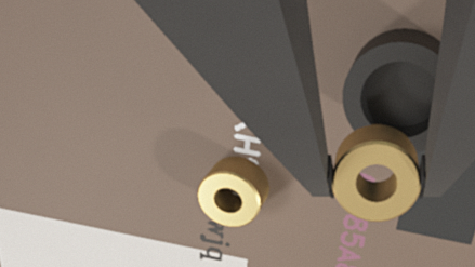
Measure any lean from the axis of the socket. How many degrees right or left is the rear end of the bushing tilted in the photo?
6° right.

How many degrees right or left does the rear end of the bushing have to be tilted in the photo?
6° left.

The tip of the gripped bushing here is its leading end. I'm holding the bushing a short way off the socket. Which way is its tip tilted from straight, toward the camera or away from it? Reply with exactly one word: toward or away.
away

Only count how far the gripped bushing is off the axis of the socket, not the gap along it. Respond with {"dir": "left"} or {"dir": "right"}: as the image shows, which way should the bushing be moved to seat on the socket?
{"dir": "right"}

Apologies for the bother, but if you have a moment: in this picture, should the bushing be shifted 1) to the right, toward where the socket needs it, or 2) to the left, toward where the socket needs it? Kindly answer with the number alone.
1

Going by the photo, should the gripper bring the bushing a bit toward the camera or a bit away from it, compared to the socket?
A bit toward the camera, 12.3 mm.

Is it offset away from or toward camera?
Away
